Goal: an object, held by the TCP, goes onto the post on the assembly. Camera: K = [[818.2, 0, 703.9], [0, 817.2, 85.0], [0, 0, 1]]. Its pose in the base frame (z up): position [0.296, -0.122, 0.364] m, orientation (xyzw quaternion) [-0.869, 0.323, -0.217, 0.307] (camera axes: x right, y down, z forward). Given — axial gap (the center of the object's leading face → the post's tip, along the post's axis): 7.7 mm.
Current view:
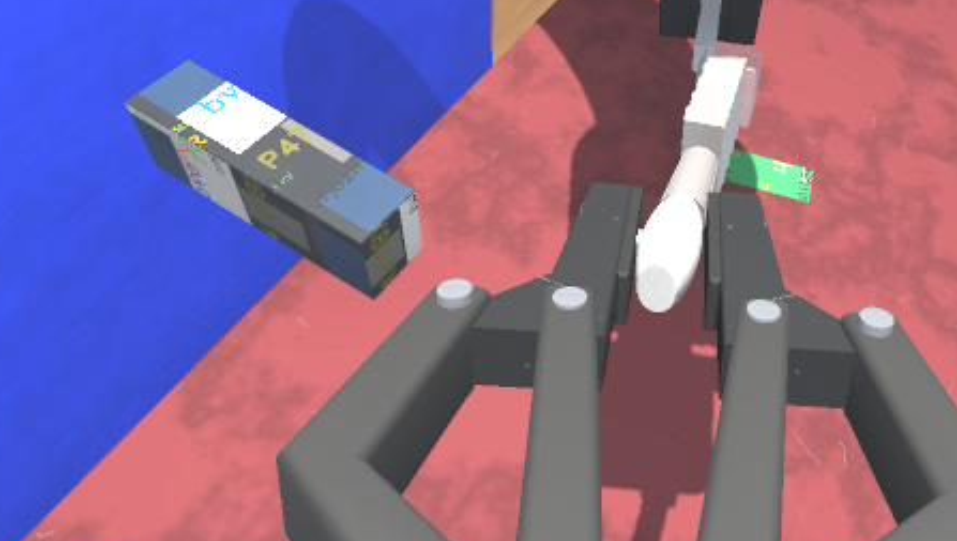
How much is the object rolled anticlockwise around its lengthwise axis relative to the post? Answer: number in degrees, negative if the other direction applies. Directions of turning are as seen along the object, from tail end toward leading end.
0

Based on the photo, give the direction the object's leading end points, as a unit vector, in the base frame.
[0.84, 0.50, -0.24]

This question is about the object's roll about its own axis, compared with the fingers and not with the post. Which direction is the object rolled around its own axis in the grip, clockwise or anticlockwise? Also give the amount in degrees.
0 degrees

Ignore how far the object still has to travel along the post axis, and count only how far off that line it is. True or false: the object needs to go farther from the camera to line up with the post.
True

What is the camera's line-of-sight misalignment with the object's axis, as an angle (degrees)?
31 degrees

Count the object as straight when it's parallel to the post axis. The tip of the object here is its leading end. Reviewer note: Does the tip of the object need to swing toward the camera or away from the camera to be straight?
The tip needs to swing 2° toward the camera.

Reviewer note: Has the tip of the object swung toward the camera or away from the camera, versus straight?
The tip has swung 2° away from the camera.

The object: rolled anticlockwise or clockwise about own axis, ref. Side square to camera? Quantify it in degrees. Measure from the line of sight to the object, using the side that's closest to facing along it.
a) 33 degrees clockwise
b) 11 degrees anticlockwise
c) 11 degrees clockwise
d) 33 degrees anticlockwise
b

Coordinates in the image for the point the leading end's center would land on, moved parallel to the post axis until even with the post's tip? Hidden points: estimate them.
x=733, y=55

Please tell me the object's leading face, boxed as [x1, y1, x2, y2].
[702, 40, 762, 104]

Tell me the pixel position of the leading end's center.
x=731, y=72

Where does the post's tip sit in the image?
x=703, y=59

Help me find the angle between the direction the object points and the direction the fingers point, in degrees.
15 degrees

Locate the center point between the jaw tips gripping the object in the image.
x=674, y=210

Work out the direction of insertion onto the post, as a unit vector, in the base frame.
[0.77, 0.60, -0.22]

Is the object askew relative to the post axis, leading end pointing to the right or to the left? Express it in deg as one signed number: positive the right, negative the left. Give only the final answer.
7

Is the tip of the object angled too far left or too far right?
Too far right
